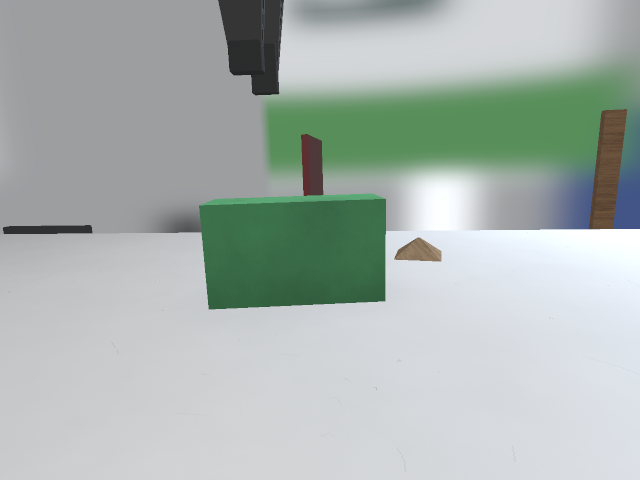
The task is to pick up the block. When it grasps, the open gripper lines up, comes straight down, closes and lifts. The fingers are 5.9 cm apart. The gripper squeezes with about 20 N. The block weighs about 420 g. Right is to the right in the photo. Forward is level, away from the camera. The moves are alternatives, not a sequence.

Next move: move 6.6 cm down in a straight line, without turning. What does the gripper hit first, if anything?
Nothing

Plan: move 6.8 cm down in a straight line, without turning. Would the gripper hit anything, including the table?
No

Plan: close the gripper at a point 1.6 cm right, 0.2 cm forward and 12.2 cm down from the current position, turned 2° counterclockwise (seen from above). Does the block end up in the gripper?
Yes

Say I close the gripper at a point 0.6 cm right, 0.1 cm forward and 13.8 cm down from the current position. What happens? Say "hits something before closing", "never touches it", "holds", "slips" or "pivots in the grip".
holds

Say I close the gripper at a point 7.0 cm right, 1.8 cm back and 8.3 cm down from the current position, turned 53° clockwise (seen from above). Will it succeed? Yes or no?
No

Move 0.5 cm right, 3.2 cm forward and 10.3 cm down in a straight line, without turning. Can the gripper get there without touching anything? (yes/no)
no

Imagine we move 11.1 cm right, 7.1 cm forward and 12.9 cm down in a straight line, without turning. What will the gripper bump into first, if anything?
The block

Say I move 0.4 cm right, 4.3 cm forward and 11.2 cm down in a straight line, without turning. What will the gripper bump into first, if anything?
The block

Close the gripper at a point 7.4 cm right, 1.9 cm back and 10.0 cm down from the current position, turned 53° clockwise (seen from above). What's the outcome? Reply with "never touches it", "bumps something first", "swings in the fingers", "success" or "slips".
slips

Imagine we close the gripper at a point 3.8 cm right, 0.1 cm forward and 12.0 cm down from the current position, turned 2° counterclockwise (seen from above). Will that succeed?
Yes

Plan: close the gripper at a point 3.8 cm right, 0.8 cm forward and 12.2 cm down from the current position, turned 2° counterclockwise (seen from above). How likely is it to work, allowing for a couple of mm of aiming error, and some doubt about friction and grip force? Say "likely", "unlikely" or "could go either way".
could go either way

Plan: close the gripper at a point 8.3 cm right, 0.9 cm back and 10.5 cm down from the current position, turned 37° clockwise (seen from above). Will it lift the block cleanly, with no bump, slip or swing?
No.

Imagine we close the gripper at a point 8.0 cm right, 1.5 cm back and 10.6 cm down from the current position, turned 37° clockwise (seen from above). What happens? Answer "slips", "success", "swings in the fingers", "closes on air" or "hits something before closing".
slips

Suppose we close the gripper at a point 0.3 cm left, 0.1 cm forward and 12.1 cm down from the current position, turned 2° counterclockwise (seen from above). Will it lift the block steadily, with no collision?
Yes.

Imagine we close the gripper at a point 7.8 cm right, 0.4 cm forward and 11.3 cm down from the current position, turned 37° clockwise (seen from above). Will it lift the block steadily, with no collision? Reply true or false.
false

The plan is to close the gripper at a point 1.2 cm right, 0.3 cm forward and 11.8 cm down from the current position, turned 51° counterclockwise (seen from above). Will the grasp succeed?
No.
